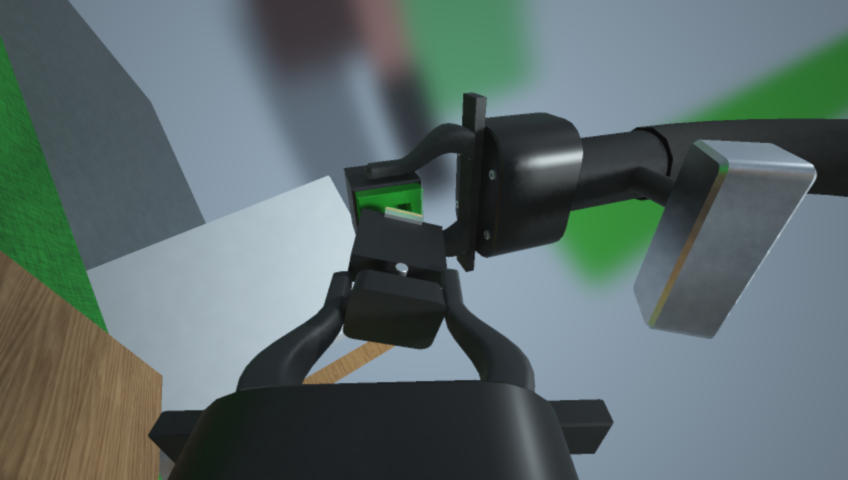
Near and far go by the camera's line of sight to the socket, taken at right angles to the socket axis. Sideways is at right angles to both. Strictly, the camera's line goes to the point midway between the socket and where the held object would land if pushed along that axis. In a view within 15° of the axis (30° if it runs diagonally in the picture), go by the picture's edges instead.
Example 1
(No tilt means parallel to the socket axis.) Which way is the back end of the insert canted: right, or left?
It's canted left.
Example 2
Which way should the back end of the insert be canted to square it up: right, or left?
It should be canted right.
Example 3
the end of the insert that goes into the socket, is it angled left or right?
right
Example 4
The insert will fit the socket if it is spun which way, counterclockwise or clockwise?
counterclockwise
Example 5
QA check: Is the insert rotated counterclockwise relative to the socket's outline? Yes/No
No
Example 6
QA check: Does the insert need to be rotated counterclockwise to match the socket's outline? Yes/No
Yes
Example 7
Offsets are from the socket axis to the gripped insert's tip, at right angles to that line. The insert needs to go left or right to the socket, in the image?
Left
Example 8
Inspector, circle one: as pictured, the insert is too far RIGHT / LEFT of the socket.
Right
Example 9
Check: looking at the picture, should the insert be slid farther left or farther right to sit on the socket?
Farther left
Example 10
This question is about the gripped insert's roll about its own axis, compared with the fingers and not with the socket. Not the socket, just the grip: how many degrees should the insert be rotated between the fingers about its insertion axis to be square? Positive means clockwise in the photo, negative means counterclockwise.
-16°
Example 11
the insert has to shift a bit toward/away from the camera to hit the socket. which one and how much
away, 1 mm
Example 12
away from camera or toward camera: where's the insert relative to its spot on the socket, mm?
toward camera, 1 mm
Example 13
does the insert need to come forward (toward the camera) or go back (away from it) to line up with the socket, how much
back, 1 mm
